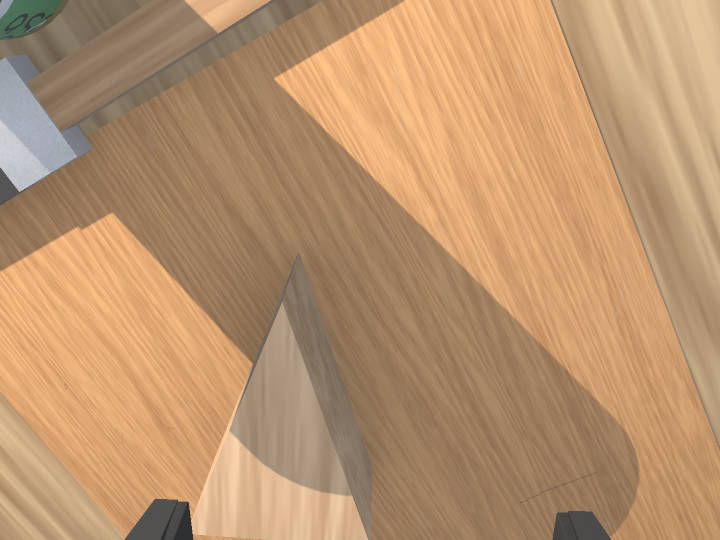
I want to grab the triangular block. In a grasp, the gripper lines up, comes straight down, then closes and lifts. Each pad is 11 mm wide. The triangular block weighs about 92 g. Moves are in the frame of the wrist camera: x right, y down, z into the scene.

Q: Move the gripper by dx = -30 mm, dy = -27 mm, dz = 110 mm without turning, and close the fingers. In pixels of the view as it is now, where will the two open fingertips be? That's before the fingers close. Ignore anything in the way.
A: [189, 322] and [371, 326]

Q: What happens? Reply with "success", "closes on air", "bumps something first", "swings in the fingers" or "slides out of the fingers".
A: success
